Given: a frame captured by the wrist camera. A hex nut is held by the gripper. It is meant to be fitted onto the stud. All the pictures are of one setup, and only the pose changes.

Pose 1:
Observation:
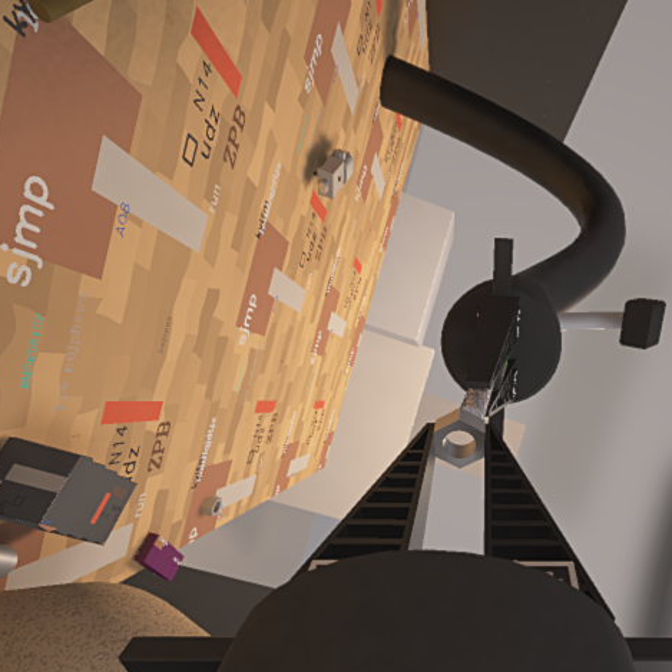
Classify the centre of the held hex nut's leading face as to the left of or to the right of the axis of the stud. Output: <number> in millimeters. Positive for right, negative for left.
-1.8
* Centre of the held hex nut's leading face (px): x=460, y=431
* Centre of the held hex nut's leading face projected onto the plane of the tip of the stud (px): x=469, y=406

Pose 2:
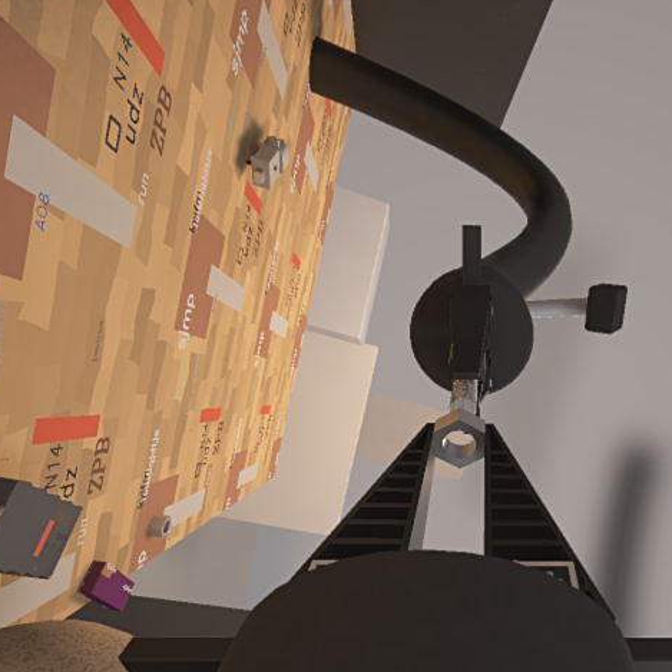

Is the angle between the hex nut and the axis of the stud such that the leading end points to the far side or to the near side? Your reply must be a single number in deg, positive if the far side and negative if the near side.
0.0

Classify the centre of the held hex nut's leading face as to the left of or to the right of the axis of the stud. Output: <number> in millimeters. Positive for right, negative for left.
0.0
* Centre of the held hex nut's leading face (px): x=460, y=431
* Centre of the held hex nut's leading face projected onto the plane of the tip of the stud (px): x=462, y=410

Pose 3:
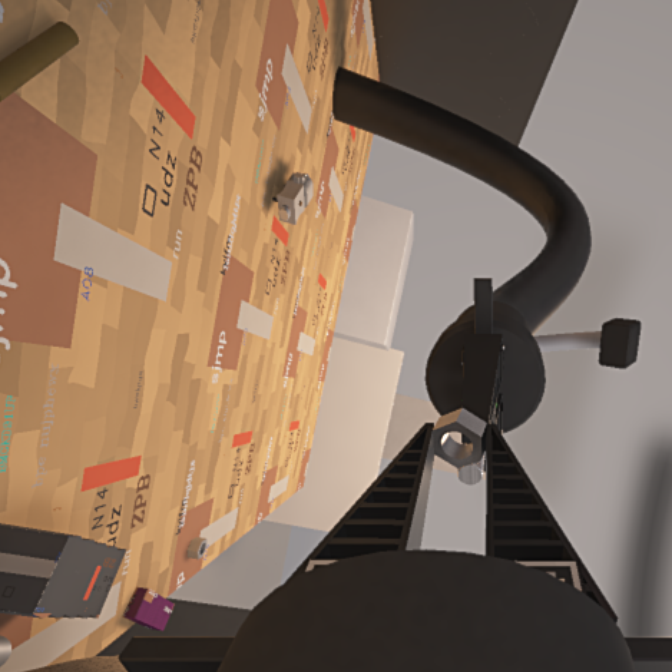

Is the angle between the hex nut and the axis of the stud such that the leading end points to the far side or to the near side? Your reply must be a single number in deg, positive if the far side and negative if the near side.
-3.6

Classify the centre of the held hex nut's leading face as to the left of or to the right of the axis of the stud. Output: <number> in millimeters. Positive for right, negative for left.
-5.5
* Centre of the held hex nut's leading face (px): x=463, y=431
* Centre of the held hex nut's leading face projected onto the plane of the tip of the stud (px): x=465, y=419

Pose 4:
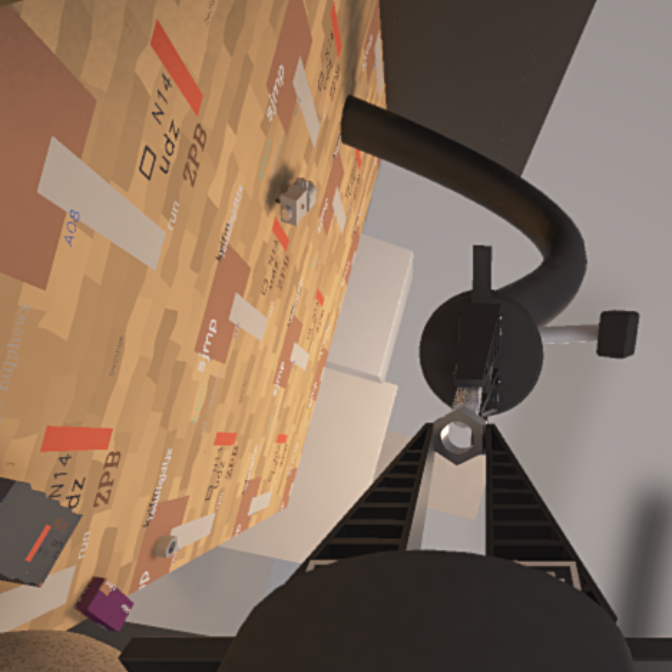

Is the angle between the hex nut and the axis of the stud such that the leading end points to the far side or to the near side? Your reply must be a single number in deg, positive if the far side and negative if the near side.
12.3

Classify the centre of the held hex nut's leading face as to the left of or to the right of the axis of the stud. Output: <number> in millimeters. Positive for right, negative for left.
1.0
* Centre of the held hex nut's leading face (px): x=462, y=432
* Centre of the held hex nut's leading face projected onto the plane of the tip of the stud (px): x=465, y=421

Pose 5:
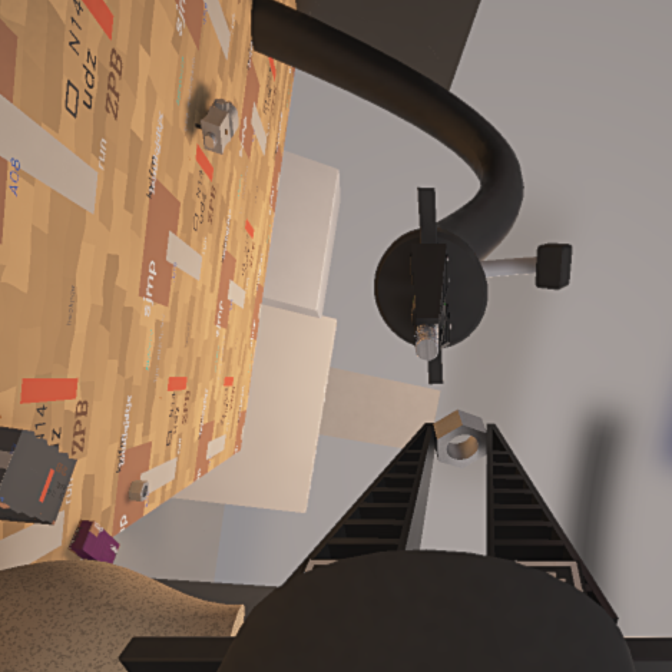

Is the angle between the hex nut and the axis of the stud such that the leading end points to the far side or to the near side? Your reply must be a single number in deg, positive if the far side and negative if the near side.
-5.4

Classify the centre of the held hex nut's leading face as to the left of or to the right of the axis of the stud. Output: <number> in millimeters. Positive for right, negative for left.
13.5
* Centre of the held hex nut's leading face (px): x=457, y=431
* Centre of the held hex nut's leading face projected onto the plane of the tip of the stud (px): x=453, y=359

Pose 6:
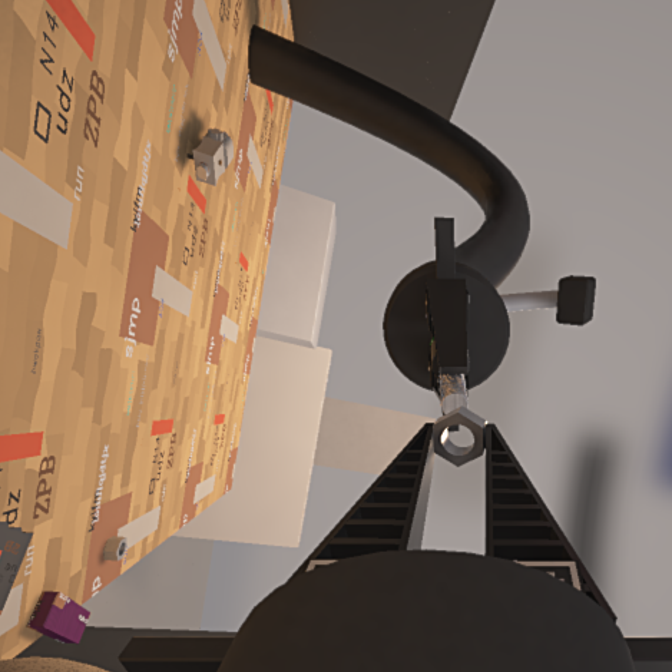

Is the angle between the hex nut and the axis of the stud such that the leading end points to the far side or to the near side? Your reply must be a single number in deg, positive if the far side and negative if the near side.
14.0

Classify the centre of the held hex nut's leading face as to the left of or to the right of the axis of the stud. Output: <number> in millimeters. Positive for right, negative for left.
2.0
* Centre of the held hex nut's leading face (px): x=462, y=432
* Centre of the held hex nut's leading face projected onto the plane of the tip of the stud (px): x=460, y=414

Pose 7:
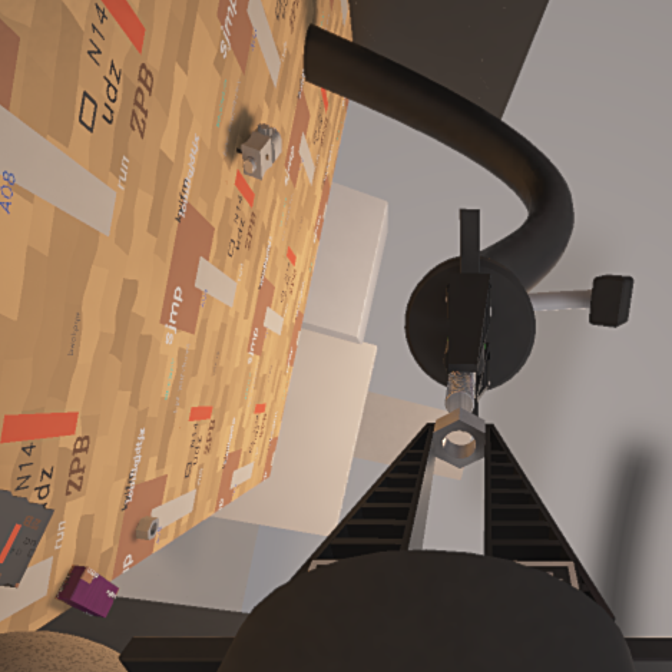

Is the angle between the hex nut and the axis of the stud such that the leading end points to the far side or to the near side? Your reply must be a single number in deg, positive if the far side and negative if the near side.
0.0

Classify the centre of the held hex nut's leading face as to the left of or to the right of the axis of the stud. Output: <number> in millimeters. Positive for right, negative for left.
1.6
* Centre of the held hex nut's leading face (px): x=460, y=431
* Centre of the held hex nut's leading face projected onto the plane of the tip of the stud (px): x=461, y=426

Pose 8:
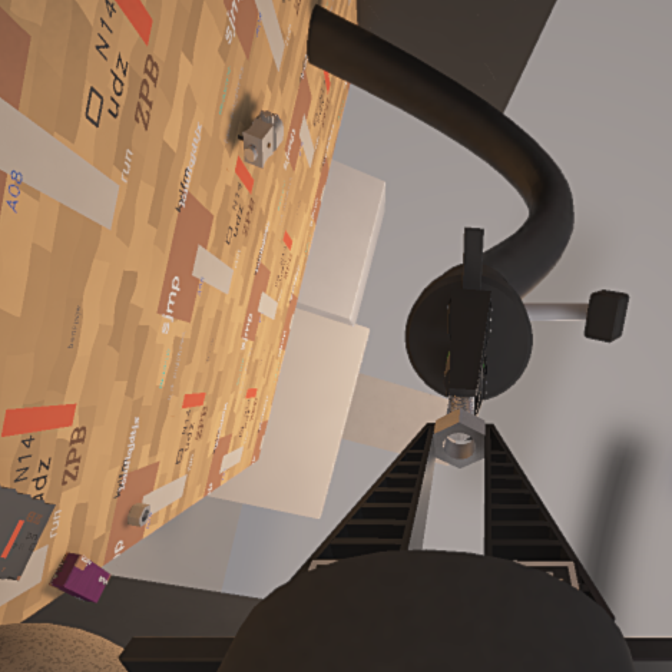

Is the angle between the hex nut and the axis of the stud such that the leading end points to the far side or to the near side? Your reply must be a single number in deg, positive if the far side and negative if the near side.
-2.3

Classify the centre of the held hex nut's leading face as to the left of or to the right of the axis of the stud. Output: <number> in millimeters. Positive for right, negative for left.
0.9
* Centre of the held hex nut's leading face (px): x=460, y=431
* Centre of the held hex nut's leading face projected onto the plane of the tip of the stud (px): x=461, y=421
